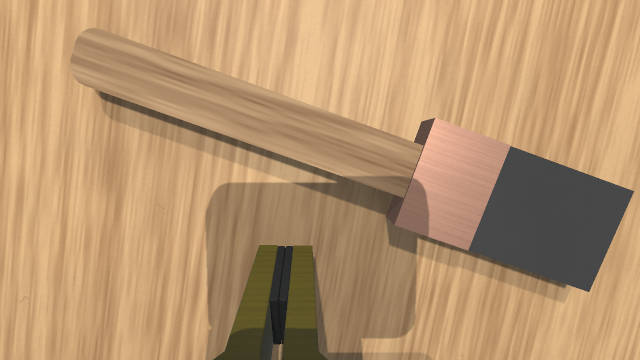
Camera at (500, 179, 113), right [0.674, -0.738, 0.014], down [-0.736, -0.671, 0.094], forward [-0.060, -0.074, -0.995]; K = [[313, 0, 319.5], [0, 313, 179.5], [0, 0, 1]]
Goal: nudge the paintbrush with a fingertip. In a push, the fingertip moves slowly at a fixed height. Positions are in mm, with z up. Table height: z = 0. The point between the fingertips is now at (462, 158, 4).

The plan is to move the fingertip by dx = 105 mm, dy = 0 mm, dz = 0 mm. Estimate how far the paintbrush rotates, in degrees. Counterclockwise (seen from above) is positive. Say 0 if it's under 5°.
-31
